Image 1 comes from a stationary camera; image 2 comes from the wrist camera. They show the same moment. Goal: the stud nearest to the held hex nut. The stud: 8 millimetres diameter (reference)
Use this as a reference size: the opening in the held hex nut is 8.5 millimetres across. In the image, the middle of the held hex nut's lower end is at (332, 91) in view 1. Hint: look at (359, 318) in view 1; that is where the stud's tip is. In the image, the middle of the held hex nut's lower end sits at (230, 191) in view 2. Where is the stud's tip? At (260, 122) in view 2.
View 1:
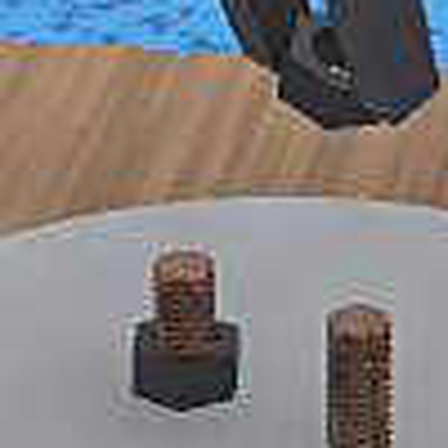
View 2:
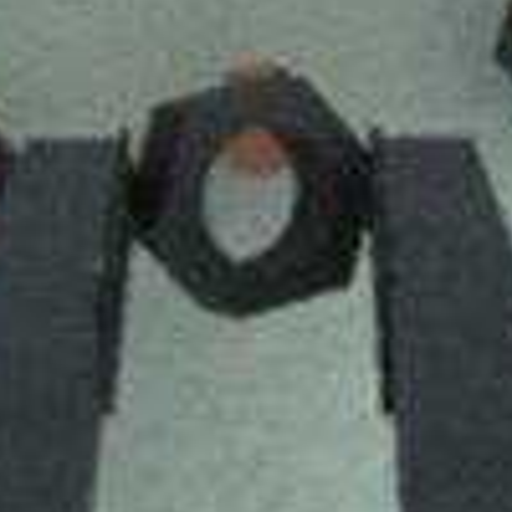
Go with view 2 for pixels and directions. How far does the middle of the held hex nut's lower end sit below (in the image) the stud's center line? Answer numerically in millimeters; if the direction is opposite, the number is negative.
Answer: 3
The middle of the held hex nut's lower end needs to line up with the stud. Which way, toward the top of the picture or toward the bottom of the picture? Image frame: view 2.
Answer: up
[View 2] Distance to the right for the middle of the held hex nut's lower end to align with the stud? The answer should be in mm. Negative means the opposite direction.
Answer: 2
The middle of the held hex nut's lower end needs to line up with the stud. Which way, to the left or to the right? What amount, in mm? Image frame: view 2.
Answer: 2 mm right
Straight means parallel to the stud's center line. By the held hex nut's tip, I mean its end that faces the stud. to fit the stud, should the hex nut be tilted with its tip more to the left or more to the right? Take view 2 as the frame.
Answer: right
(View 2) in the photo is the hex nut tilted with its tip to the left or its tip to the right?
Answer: left
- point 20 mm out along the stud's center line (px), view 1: (359, 172)
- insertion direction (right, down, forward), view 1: [0.09, 0.89, 0.45]
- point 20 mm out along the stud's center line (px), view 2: (257, 135)
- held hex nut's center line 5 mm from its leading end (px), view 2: (260, 196)
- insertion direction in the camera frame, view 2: [0.01, -0.07, 1.00]
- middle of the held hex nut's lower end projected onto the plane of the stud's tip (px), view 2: (238, 162)
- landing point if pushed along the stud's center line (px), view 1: (332, 321)
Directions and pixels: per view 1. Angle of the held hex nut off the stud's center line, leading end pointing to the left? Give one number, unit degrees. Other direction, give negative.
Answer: 15
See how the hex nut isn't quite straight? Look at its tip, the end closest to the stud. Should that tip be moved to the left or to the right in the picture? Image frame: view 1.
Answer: Right
